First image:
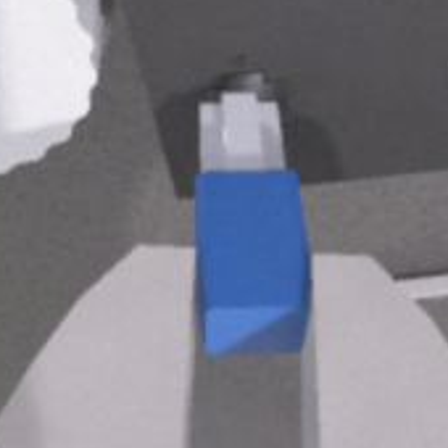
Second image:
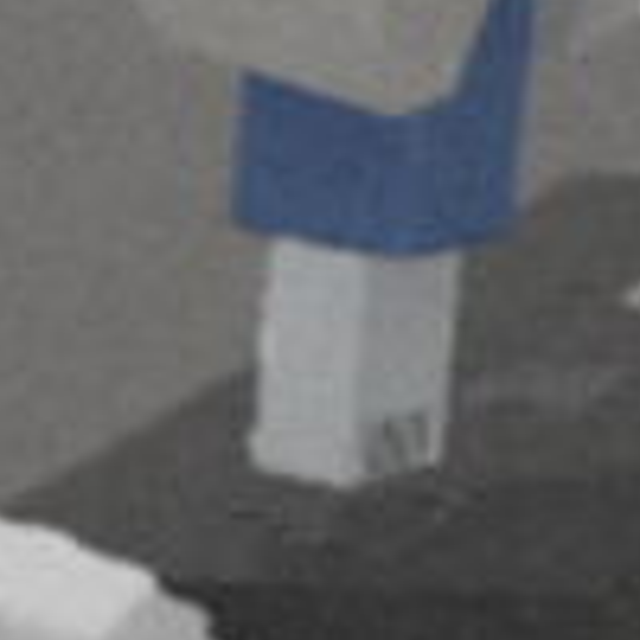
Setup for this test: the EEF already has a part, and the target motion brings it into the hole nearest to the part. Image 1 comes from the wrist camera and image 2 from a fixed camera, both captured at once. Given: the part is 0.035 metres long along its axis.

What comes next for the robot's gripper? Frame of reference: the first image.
Swing the part's tail end 3° left and 9° to the near side, pivoting on its leading end. Twist it 11° counterclockwise, as seen from its tail end. Shift the part 1.8 mm right and 0.7 mm to the far side. Then guide it straight in.
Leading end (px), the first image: [237, 116]
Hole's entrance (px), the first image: [248, 104]
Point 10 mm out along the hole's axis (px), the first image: [249, 147]
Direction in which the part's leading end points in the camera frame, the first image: [-0.03, -0.68, 0.74]
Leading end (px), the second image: [347, 464]
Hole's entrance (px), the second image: [375, 518]
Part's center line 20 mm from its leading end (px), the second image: [377, 152]
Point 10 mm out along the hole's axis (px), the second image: [364, 364]
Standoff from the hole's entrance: 3.9 mm
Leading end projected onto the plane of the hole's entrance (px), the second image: [352, 524]
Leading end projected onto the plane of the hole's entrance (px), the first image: [237, 100]
